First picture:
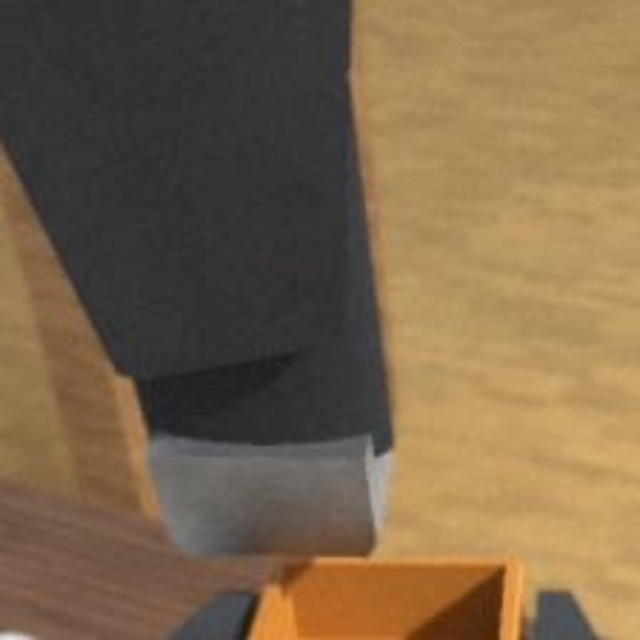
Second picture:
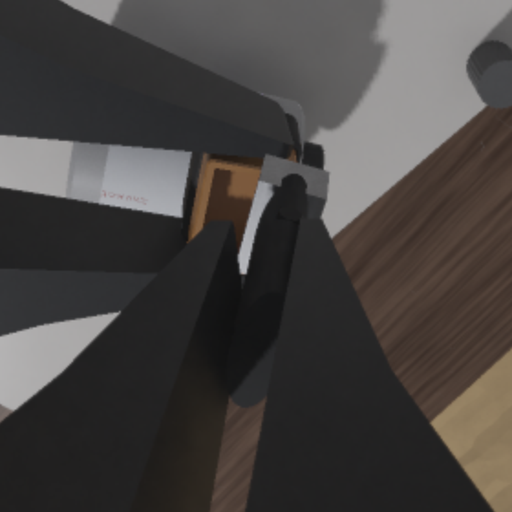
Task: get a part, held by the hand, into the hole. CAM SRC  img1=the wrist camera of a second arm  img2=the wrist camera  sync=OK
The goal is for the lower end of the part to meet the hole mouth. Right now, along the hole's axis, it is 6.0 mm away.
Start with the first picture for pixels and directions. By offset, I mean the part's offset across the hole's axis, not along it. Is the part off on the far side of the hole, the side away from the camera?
Yes

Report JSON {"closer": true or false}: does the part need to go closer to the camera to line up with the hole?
{"closer": true}

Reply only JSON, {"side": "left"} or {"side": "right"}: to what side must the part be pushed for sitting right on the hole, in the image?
{"side": "right"}

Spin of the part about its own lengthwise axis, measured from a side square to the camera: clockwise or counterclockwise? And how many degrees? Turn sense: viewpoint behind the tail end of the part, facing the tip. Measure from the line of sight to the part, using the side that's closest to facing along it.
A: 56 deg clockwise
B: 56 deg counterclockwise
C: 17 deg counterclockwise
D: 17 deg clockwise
D

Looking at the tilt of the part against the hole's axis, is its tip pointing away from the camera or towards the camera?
away

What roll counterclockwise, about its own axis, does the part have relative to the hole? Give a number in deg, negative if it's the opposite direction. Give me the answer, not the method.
-1

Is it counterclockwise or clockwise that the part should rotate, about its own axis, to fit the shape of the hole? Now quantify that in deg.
counterclockwise, 1 deg

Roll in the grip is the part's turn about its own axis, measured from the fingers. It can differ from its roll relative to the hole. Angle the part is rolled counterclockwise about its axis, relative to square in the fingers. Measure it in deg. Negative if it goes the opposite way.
-19
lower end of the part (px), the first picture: (288, 519)
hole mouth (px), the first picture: (387, 606)
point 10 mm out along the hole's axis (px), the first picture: (378, 518)
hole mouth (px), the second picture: (241, 222)
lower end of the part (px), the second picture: (285, 201)
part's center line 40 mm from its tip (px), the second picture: (262, 331)
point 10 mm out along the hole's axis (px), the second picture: (243, 251)
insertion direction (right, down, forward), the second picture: [-0.13, -0.59, 0.80]
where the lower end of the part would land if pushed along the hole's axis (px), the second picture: (283, 185)
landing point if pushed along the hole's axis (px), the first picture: (296, 570)
